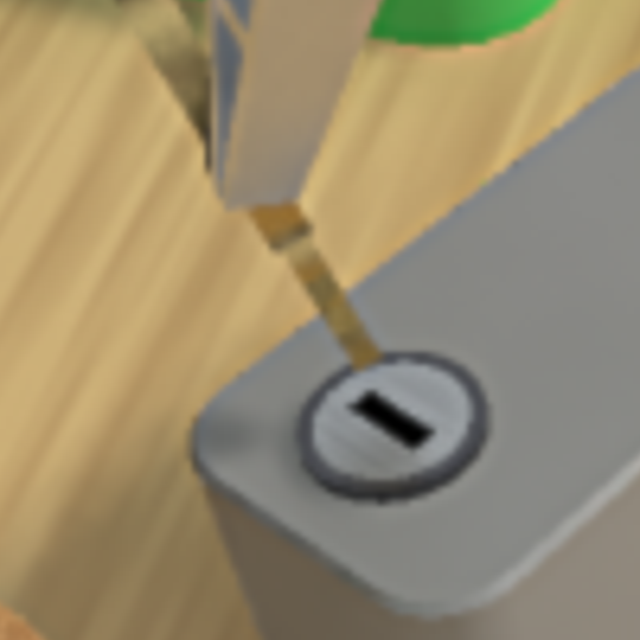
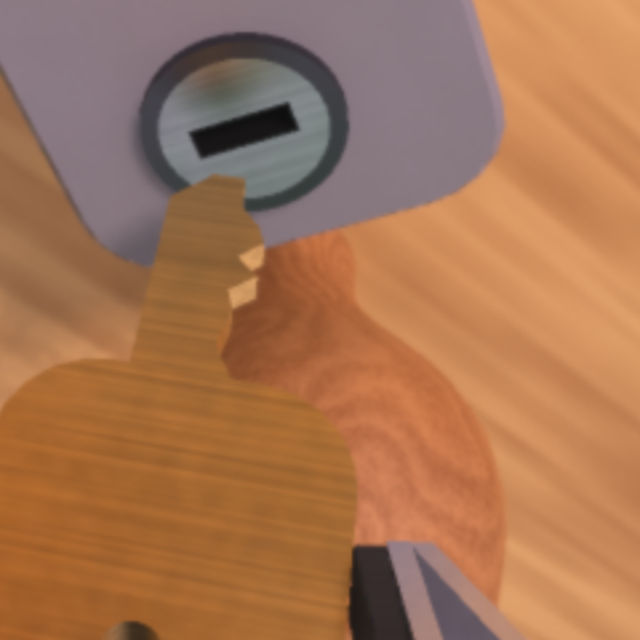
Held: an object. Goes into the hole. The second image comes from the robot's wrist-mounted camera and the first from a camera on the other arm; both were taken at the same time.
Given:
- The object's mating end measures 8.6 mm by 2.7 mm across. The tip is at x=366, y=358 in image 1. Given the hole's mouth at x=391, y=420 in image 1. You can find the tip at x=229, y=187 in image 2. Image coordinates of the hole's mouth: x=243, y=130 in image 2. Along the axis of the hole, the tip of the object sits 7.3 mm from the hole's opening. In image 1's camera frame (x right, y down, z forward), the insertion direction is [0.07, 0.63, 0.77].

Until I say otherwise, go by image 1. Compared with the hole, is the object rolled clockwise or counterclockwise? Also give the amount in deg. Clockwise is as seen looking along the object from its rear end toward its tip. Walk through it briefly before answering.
Across its tip, its midline runs from x=353, y=366 to x=379, y=350
Matched to the hole, that would run from x=356, y=368 to x=376, y=348
So it's rolled about 22° clockwise
Answer: 22° clockwise
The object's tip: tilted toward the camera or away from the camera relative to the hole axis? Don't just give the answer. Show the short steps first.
If it were straight, the object would be seen about 46° from end-on
It's seen about 54° from end-on
Its rear end leans 54 - 46 = 8° away from the camera, so its tip points toward the camera
Answer: toward
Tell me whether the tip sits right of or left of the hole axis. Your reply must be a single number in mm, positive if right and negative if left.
-0.7
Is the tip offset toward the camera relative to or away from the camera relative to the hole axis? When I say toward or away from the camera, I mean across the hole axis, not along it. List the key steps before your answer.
Image 1: tip at x=366, y=358, hole at x=391, y=420
Image 2: tip at x=229, y=187, hole at x=243, y=130
Let g be the gap along the axis, d the offset away from image 1's camera, and s the offset to the right in image 1
s ≈ -0.7 mm
In image 1 it looks 6.0 mm out along the axis: 0.7 g + 0.71 d = 6.0
In image 2 it looks -1.4 mm across the axis (right is positive): -0.97 d + 0.26 s = -1.4
Solving: g = 7.3 mm, d = 1.3 mm
Answer: away
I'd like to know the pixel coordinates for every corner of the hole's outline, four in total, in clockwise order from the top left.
x=346, y=408, x=370, y=388, x=438, y=432, x=413, y=452
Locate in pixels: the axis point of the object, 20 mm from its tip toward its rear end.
x=263, y=191
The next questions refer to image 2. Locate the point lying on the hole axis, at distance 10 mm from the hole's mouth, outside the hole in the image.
x=246, y=204
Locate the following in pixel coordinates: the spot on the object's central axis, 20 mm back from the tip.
x=185, y=400
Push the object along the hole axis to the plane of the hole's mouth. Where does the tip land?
x=228, y=134
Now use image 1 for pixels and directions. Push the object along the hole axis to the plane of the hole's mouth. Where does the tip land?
x=381, y=413
